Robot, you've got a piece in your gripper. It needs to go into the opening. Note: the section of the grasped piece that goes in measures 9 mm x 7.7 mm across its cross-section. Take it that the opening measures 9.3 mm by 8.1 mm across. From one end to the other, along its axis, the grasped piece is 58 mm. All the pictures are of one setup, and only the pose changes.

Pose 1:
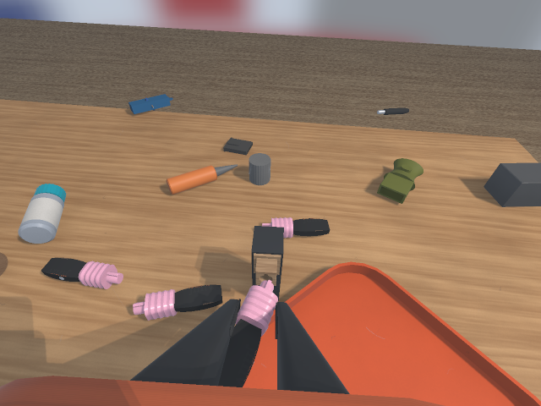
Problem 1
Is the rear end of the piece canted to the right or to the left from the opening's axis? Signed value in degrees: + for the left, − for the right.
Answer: 16

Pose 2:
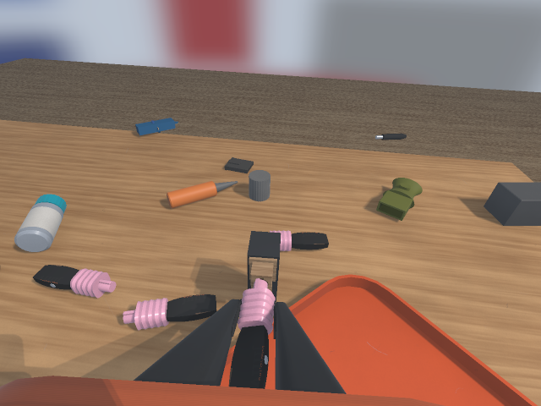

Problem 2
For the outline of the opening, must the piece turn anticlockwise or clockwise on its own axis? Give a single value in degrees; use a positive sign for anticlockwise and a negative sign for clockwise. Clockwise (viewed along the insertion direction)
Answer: -22

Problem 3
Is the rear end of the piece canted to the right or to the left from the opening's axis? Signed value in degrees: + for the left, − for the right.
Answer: 1

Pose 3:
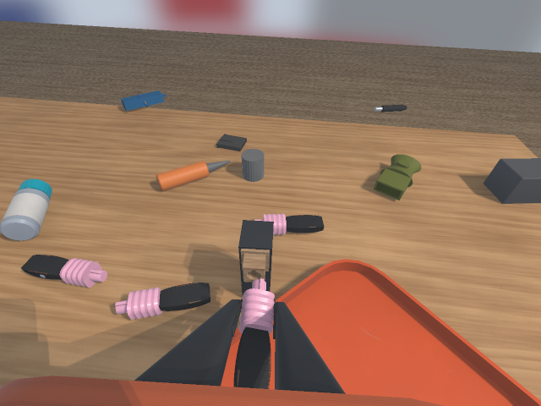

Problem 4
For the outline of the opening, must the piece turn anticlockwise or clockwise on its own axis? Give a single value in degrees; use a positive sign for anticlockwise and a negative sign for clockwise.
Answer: 17

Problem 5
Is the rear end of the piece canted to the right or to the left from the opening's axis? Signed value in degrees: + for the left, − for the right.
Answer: 0
